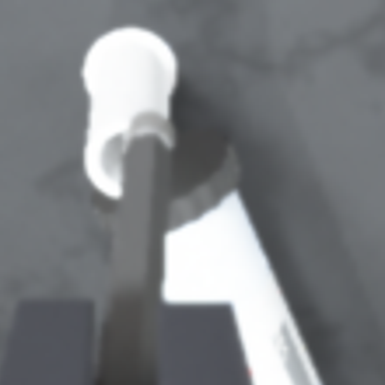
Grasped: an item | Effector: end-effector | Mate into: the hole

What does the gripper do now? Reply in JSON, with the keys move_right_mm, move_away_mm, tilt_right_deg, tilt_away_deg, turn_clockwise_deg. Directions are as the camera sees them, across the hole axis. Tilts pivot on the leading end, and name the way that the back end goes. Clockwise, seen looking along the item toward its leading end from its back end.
{"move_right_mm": -3.5, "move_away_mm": 7.3, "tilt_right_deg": 3, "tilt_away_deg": -1, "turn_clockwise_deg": 0}
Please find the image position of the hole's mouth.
[129, 159]
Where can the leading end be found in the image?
[149, 129]
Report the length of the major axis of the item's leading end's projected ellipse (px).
36 px
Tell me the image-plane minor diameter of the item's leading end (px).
32 px
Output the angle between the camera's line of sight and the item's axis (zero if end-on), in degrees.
27 degrees
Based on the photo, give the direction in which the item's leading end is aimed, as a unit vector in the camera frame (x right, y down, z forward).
[0.06, -0.31, 0.95]
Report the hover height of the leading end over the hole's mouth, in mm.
2.9 mm
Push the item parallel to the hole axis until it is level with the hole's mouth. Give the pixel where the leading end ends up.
[149, 122]
